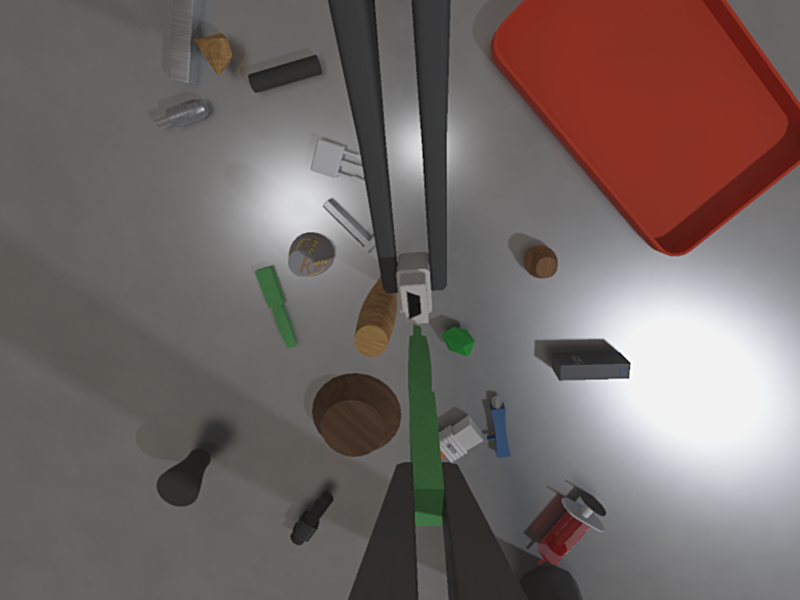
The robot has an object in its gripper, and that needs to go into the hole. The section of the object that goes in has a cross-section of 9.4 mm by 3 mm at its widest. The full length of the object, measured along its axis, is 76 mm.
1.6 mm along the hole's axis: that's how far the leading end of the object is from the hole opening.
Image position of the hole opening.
(414, 305)
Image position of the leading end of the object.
(416, 332)
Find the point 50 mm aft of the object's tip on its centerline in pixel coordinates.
(422, 430)
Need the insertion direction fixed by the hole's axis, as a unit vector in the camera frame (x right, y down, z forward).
[0.03, -0.52, 0.85]
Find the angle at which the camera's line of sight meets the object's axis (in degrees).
35°
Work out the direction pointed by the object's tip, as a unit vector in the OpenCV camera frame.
[-0.01, -0.52, 0.86]
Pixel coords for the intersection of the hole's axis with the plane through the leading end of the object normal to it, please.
(414, 307)
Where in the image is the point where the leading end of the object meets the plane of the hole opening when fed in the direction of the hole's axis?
(416, 329)
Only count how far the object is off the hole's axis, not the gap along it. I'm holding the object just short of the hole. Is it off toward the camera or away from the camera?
It's off away from the camera.
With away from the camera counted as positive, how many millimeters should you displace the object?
-10.9 mm
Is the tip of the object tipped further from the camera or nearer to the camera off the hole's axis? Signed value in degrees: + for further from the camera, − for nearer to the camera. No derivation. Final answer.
0
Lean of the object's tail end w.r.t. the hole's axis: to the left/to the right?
Right
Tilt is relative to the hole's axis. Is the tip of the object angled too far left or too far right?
Too far left
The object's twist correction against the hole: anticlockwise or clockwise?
The twist correction is anticlockwise.
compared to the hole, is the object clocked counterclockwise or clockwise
clockwise
